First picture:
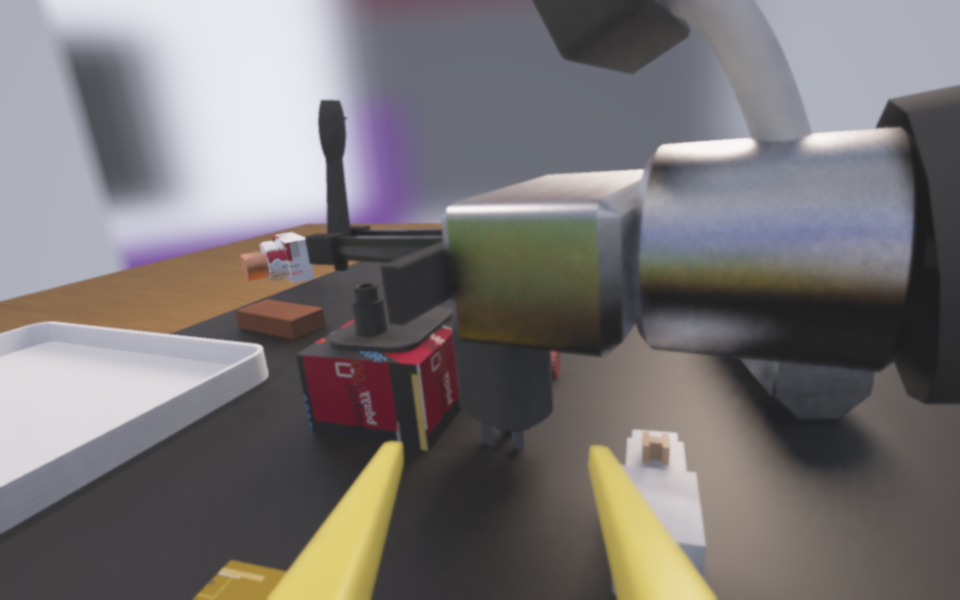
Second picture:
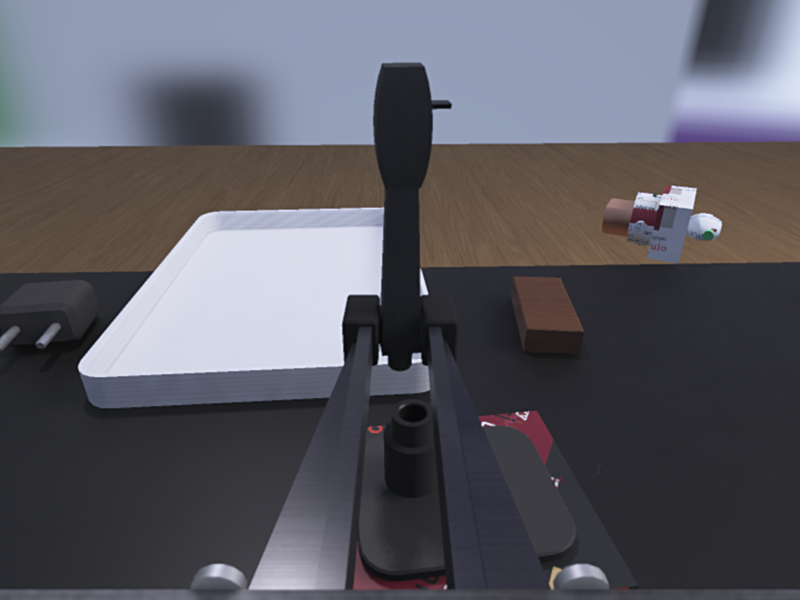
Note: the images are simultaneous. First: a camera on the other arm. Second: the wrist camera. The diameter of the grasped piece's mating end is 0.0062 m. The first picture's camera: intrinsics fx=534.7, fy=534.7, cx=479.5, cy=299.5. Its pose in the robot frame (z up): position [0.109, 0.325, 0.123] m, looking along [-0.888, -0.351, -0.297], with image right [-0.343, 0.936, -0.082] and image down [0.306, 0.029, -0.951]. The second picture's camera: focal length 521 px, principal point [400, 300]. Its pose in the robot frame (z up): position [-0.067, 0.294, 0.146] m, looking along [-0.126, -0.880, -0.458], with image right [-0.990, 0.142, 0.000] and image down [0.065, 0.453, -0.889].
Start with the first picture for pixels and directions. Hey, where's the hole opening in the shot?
[365, 285]

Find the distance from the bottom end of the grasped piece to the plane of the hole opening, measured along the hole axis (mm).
8 mm

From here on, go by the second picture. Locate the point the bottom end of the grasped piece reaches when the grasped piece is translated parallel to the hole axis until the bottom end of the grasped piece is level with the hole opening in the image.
[399, 388]

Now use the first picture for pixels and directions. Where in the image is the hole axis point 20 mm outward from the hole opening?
[358, 241]

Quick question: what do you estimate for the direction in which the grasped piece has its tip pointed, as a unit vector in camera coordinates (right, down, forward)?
[-0.03, 0.94, 0.34]

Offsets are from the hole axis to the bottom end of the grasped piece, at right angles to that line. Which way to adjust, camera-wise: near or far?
Near.

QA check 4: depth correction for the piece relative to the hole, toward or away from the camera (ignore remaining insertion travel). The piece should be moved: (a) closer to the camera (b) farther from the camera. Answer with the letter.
a

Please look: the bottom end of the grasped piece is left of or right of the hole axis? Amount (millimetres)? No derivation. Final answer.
Left, 9 mm

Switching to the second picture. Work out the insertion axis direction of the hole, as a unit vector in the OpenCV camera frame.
[0.00, 0.89, 0.46]

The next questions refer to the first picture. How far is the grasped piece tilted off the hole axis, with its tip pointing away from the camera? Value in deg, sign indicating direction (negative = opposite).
+4

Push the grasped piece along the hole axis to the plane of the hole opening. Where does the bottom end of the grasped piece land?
[344, 286]

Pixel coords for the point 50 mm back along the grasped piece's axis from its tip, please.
[333, 151]

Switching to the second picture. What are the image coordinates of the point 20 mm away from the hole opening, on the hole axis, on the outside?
[413, 342]

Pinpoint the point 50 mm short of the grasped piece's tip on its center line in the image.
[401, 172]

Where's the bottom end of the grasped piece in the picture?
[399, 363]

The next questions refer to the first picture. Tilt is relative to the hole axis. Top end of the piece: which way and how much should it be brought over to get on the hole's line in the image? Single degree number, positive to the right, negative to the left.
-5°

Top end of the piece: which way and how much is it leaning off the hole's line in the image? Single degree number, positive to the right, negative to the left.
5°

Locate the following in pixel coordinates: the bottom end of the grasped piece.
[341, 269]

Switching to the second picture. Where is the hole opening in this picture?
[412, 412]

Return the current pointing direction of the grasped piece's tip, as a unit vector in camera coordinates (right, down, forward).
[-0.01, 0.83, 0.56]
